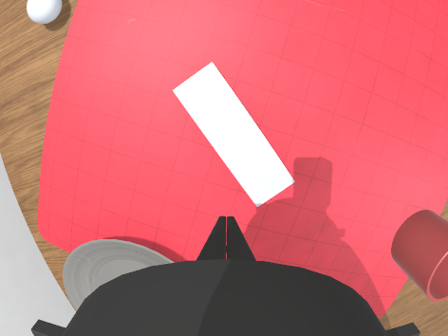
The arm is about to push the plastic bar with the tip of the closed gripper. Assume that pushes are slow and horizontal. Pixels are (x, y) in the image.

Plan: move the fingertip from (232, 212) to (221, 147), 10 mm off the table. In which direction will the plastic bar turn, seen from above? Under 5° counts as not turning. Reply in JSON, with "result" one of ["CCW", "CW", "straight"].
{"result": "straight"}
